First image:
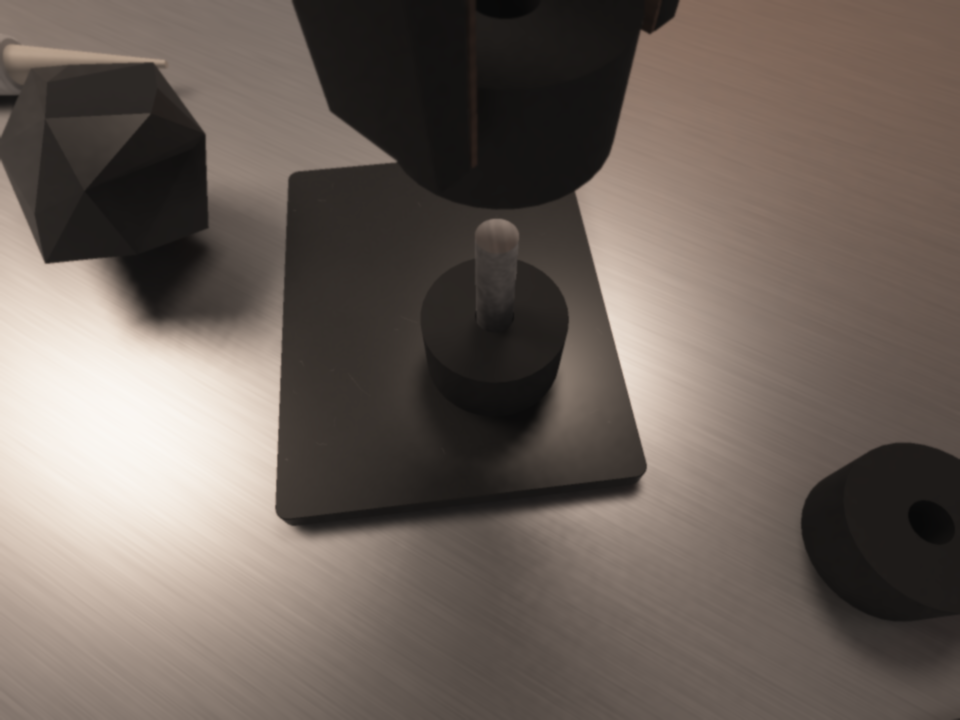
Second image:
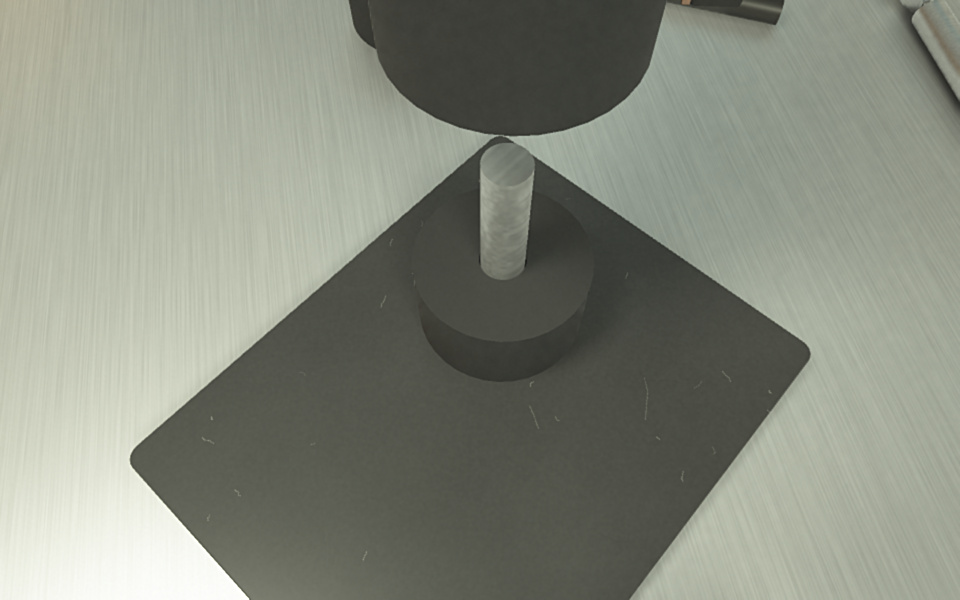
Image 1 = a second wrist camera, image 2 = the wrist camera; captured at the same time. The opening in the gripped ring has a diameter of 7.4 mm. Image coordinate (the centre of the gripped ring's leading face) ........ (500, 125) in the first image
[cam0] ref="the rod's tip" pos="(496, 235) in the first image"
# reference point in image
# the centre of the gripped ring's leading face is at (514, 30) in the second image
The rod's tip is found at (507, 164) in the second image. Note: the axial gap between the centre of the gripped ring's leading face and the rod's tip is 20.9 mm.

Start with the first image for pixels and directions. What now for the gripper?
It's lined up and straight, so slide it straight on.
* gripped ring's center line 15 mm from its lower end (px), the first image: (504, 4)
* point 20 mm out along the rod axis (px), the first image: (500, 131)
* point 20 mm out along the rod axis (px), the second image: (513, 38)
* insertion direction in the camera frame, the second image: [0.00, 0.47, 0.88]
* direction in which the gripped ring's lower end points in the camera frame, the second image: [0.00, 0.47, 0.88]
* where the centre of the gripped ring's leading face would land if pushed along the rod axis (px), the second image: (507, 163)
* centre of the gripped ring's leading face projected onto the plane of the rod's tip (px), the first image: (497, 236)
